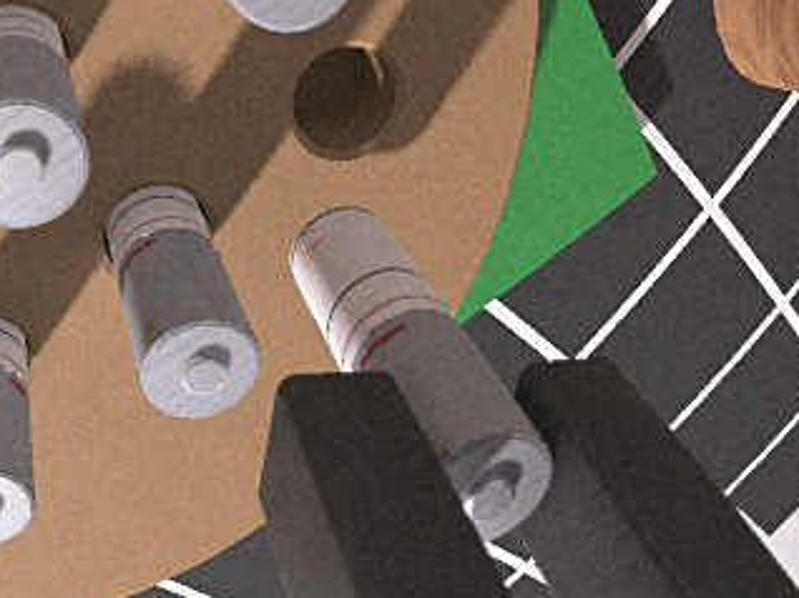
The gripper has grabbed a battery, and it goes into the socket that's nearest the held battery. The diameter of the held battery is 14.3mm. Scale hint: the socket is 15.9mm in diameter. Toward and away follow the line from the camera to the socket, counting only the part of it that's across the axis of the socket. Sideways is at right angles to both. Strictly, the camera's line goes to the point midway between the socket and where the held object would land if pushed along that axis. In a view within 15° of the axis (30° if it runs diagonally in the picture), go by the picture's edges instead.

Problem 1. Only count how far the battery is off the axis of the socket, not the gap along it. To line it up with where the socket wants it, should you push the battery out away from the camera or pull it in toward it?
Pull in
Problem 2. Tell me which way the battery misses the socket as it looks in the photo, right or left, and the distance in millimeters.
Left, 13.9 millimeters
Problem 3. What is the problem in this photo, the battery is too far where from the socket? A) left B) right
A
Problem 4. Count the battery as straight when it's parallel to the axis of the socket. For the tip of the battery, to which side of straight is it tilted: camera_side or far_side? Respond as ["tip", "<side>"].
["tip", "far_side"]
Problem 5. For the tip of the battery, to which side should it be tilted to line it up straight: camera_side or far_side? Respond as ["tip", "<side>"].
["tip", "camera_side"]
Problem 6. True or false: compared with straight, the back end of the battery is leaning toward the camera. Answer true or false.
true
